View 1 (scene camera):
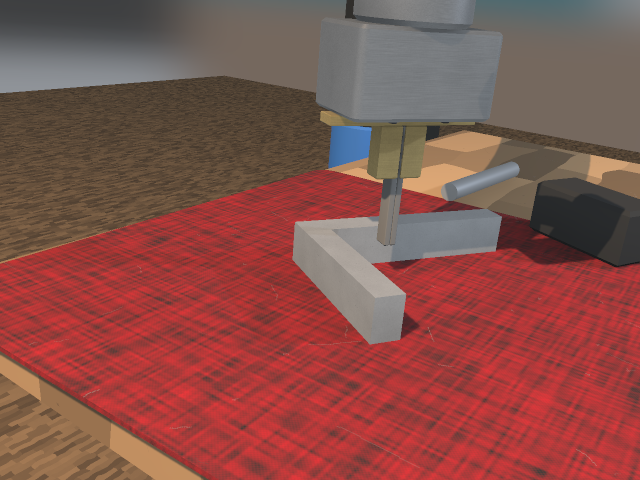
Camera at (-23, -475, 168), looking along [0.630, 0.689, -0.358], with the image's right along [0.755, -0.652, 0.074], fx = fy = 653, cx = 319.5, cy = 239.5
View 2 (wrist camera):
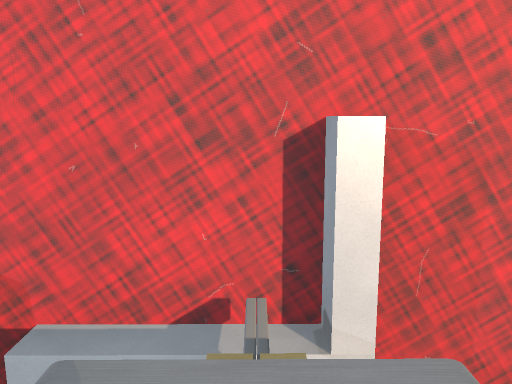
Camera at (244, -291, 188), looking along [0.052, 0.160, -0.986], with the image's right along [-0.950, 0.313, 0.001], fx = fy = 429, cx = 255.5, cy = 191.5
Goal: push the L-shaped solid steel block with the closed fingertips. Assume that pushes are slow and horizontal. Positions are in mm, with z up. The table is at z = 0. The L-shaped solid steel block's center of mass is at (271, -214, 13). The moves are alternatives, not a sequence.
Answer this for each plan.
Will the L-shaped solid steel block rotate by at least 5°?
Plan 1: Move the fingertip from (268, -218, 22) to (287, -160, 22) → No
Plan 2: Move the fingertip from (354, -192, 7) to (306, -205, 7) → Yes
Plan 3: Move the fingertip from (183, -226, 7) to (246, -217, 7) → No
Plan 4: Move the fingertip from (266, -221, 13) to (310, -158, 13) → No
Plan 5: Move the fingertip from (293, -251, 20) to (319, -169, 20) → Yes
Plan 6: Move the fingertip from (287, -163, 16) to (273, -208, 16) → No
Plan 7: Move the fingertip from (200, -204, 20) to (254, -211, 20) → No
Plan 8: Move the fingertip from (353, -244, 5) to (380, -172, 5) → Yes
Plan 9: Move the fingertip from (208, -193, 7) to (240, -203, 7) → No
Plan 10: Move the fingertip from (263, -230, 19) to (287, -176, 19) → No
